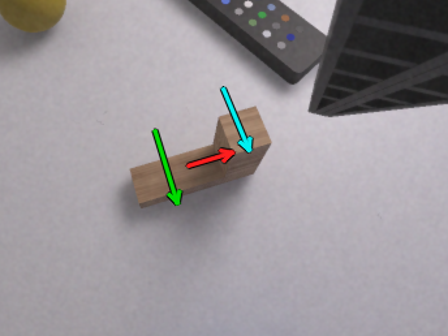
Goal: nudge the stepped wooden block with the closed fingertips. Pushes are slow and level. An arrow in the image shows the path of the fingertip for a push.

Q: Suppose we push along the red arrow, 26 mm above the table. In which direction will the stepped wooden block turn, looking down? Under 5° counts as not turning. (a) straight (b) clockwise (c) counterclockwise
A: a
